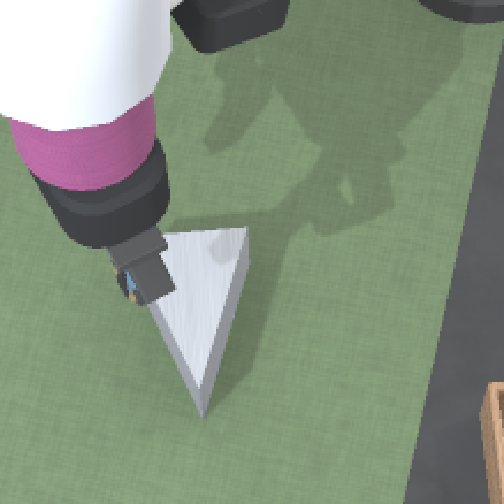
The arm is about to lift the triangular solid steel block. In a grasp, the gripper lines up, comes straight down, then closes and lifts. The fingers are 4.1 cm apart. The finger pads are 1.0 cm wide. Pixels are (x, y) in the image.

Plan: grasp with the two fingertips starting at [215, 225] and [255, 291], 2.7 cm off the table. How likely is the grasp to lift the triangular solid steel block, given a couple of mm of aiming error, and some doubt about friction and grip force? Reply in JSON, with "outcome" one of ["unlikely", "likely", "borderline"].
{"outcome": "unlikely"}
